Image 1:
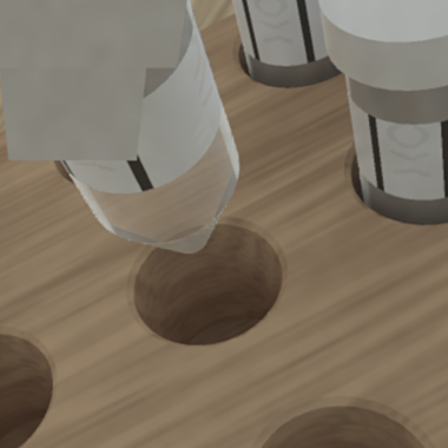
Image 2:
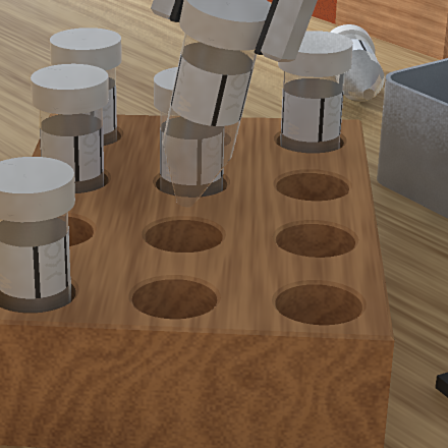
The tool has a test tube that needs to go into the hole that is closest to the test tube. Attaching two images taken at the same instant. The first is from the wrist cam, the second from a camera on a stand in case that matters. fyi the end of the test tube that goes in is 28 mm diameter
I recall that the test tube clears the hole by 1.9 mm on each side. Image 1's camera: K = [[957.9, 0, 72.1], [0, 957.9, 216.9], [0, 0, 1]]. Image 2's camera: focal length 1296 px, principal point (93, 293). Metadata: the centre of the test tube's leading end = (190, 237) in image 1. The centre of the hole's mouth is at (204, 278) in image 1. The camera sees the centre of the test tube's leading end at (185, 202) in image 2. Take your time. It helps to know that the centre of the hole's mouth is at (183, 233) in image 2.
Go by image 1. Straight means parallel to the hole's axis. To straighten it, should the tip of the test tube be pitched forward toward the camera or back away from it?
The tip should be pitched forward toward the camera.
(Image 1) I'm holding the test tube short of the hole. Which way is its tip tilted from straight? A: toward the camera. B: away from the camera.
B
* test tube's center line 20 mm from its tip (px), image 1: (167, 188)
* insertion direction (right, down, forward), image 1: [0.31, 0.64, 0.70]
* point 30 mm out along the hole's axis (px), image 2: (184, 166)
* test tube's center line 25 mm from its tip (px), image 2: (197, 148)
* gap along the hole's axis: 14.1 mm
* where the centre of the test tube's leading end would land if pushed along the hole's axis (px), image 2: (184, 233)
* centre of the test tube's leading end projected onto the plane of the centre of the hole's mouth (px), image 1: (205, 279)
